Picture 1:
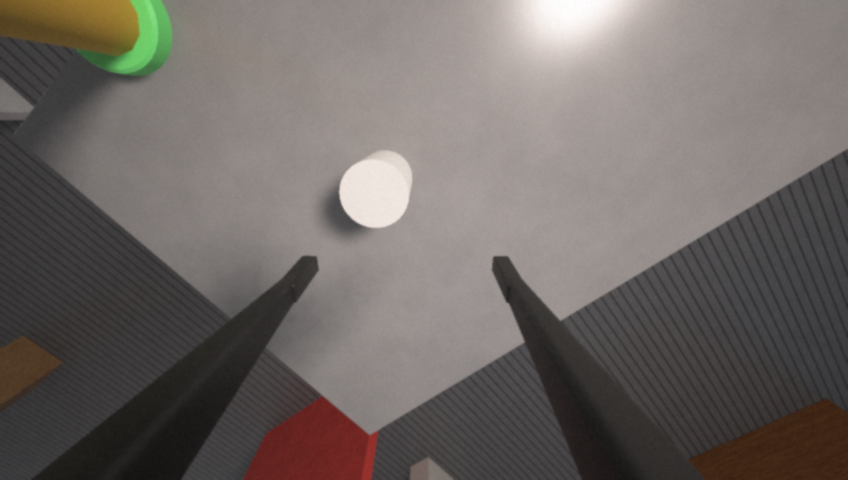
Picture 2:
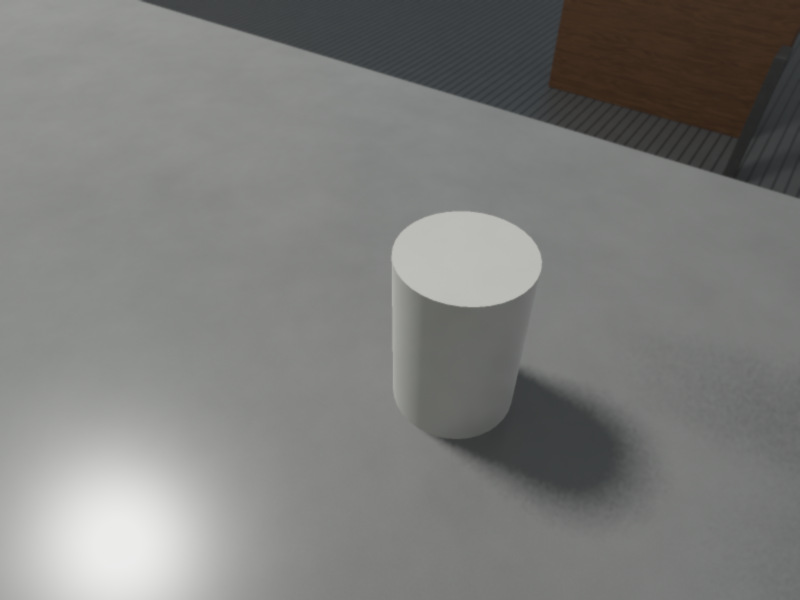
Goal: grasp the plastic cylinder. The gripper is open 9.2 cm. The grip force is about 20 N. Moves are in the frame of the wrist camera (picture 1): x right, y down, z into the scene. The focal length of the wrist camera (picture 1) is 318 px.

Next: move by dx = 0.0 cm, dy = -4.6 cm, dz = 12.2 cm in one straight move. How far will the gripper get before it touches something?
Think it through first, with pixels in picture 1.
Path of the gripper's tip: (405, 263) to (413, 203)
Height above the table: 20.2 cm to 7.1 cm
After 11.7 cm, a finger hits the plastic cylinder at (351, 211).
Answer: About 11.7 cm
